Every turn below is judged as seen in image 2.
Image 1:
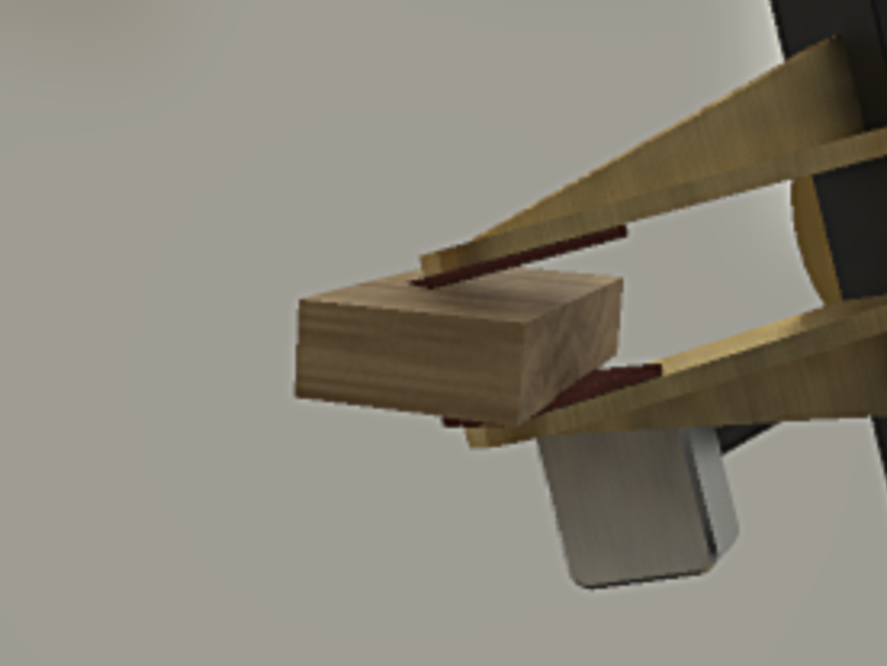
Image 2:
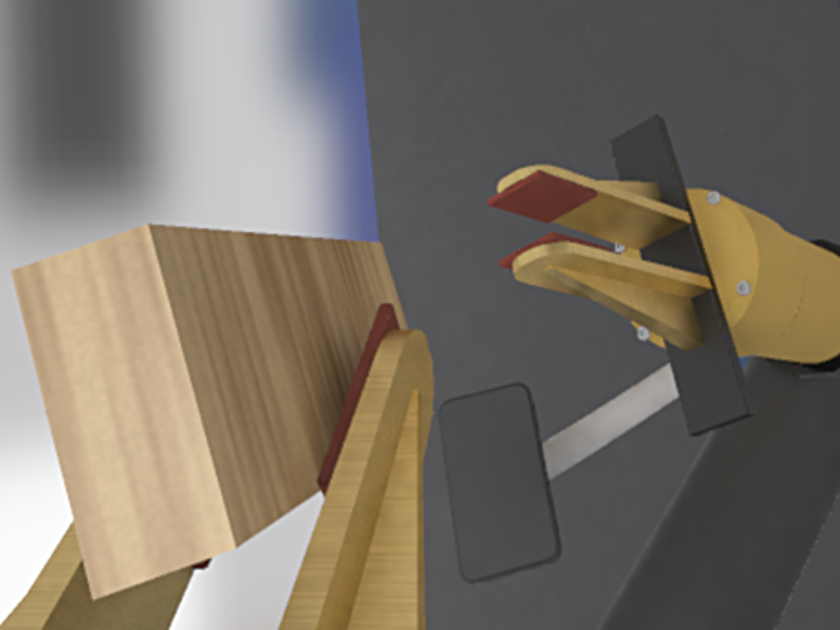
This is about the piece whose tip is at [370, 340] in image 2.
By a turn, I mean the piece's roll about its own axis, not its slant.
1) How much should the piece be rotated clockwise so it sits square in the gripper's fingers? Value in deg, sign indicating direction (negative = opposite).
19
